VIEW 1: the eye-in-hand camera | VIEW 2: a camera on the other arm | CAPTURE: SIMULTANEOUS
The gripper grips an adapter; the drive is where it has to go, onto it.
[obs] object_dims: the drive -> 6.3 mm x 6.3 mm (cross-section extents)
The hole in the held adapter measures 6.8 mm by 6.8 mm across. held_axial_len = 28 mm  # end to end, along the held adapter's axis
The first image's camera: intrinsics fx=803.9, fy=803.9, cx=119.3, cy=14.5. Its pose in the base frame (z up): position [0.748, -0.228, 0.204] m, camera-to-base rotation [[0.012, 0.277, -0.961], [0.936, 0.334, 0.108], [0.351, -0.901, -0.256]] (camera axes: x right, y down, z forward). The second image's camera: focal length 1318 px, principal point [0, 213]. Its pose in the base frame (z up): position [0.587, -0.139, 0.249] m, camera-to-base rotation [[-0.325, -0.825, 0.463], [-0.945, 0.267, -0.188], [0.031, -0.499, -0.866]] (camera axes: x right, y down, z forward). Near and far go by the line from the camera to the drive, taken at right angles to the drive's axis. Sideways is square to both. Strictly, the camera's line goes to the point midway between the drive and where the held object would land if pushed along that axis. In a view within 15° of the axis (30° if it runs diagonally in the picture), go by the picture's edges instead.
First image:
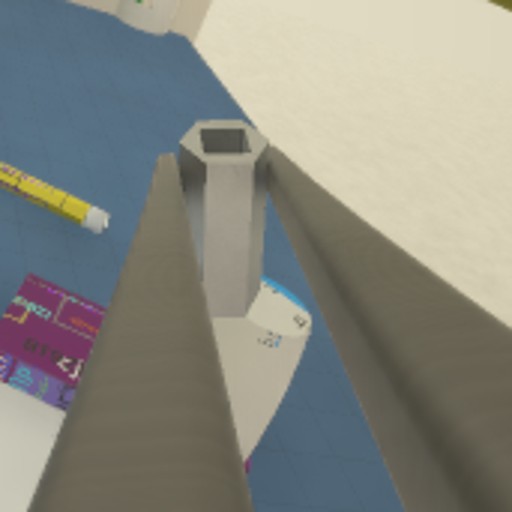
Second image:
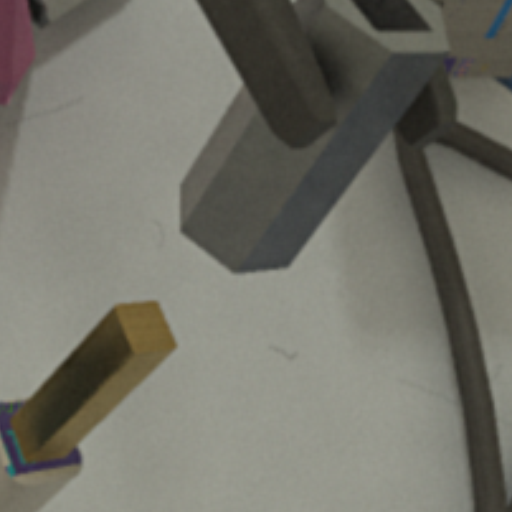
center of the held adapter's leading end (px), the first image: [218, 292]
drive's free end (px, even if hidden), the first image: [195, 421]
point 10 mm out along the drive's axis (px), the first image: [193, 371]
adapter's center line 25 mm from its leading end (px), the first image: [223, 159]
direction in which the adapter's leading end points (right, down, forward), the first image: [0.02, 0.92, 0.40]
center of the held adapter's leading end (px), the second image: [231, 228]
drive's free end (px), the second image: [145, 326]
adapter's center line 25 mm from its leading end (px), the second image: [364, 33]
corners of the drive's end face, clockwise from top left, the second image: [112, 304], [157, 300], [178, 348], [133, 353]
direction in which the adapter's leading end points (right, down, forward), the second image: [-0.33, 0.66, 0.67]
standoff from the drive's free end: 23.0 mm
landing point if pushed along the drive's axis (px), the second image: [119, 344]
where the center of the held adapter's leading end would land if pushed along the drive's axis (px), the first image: [222, 411]
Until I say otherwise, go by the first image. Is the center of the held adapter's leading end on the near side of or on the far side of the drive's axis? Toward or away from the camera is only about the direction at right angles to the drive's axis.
far side
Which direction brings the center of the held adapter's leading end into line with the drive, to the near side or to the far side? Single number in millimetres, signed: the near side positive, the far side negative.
2.3
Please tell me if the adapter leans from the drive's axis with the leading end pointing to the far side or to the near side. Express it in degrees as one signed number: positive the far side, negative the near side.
7
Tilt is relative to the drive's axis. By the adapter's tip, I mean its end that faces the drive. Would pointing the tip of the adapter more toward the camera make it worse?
No
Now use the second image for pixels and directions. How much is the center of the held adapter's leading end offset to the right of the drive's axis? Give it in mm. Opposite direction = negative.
-0.7
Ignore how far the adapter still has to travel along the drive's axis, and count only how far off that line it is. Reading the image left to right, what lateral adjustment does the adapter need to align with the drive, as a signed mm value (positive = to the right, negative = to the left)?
+0.7 mm
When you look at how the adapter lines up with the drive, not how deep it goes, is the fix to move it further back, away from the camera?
Yes
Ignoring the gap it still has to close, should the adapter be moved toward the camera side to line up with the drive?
No
